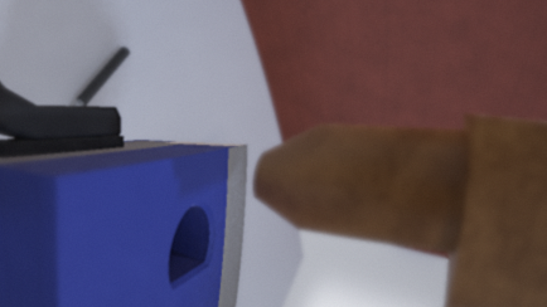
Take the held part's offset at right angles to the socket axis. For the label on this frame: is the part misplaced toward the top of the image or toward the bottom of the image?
Top

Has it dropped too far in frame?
No

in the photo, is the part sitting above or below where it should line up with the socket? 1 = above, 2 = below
1

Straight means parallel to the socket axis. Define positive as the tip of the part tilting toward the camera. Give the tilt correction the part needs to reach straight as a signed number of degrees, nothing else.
6.4

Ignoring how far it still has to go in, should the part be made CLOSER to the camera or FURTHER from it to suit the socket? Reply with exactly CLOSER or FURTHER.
FURTHER

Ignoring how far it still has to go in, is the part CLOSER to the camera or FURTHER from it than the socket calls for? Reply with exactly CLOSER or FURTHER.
CLOSER

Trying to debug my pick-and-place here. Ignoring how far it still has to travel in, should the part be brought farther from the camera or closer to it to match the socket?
Farther

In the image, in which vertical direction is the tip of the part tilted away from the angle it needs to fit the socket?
Up

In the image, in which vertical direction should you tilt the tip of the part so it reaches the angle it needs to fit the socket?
Down

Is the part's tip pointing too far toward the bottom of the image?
No
